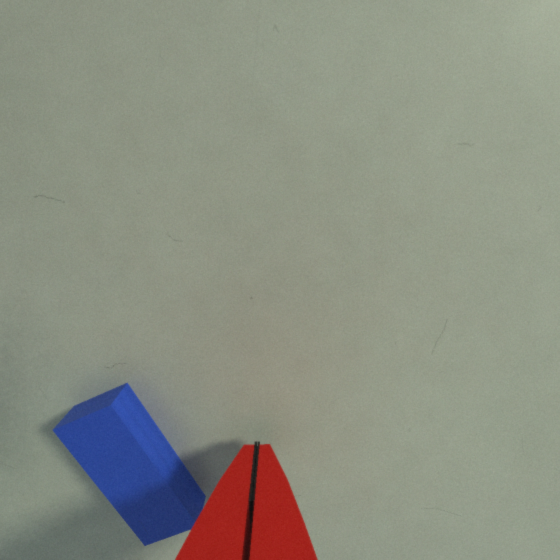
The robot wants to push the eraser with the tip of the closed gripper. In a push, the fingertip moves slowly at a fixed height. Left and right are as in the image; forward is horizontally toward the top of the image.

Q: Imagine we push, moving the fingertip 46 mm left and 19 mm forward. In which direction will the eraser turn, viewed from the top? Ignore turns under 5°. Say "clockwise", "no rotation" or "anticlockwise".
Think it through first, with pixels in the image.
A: The push goes from [258, 461] to [102, 408].
In the image, it goes mostly left.
The center of mass is at [136, 466].
The push's line passes above the center of mass.
Pushing left, above the center of mass, turns it counterclockwise.
Answer: anticlockwise
